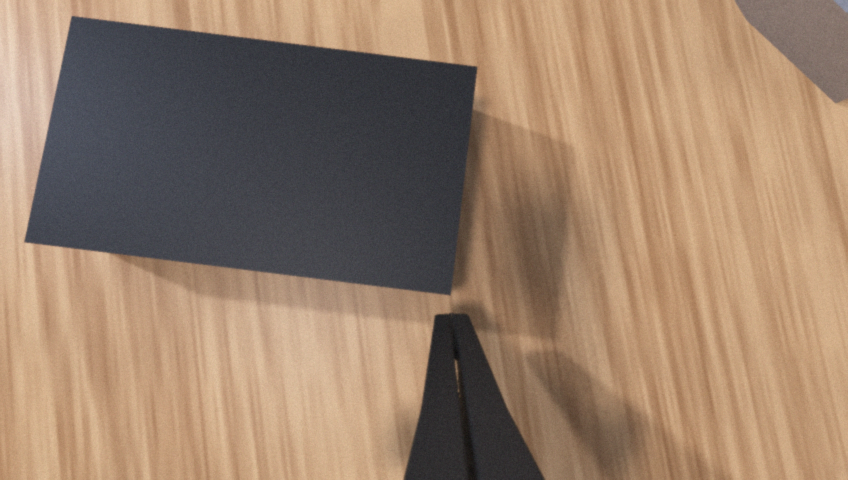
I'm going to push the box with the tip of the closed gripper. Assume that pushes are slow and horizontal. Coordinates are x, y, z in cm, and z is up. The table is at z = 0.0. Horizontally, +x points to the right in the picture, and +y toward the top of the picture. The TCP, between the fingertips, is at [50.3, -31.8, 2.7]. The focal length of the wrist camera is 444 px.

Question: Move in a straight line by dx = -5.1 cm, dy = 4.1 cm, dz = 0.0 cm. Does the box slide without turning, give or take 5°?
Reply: No

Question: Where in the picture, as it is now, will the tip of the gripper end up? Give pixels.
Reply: [288, 185]

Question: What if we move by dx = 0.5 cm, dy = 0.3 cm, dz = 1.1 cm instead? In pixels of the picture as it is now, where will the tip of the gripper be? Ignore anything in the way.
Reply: [470, 310]

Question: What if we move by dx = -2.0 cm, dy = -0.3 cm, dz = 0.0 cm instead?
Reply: [385, 329]
